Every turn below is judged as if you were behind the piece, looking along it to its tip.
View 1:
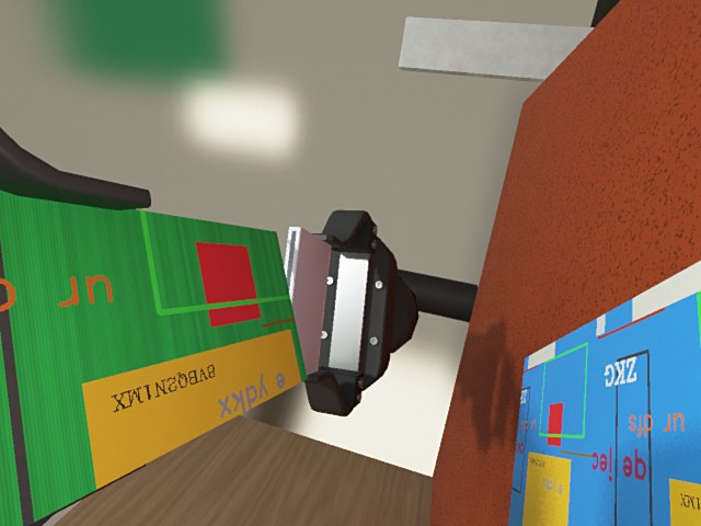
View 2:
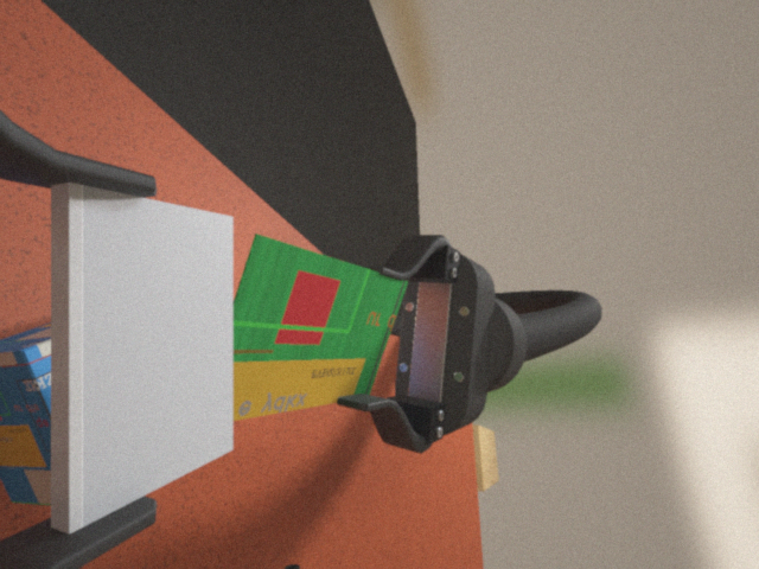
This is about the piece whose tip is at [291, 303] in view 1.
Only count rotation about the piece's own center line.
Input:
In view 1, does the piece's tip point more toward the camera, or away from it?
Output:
away
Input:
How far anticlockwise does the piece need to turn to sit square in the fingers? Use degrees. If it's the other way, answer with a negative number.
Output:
-14.6
